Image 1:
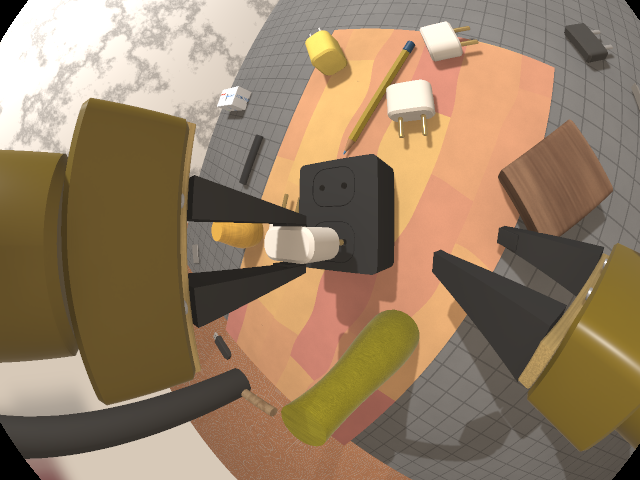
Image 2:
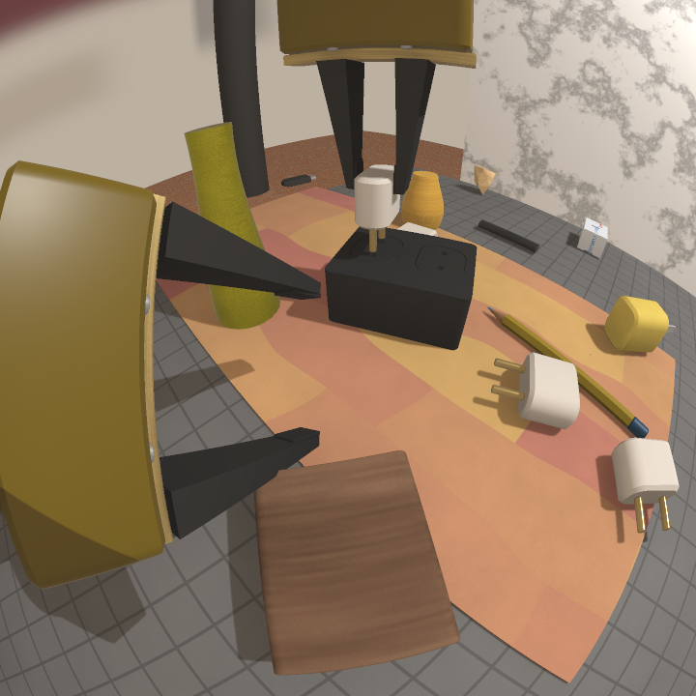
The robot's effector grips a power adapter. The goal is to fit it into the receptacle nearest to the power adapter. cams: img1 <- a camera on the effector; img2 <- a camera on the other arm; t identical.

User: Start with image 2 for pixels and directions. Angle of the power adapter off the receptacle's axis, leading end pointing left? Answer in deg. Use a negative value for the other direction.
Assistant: 0

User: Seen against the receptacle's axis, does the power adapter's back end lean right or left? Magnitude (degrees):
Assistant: 0°

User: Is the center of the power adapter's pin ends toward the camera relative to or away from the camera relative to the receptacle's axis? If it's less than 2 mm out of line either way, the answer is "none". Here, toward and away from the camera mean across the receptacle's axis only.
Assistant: none

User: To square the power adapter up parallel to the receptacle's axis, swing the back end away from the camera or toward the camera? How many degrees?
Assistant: 0°

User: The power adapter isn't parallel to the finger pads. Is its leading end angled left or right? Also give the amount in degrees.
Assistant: 0°
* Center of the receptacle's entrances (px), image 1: (332, 241)
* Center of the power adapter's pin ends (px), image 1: (329, 241)
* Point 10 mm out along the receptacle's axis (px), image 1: (324, 242)
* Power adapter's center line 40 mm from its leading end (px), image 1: (292, 244)
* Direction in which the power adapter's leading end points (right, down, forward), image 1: [0.55, 0.00, 0.83]
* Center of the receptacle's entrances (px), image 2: (377, 247)
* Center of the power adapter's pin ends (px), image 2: (377, 244)
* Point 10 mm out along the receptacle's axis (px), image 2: (377, 233)
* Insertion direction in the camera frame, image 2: [0.02, 0.70, 0.71]
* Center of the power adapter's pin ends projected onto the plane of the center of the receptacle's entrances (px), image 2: (377, 247)
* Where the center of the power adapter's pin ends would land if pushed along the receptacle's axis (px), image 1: (331, 241)
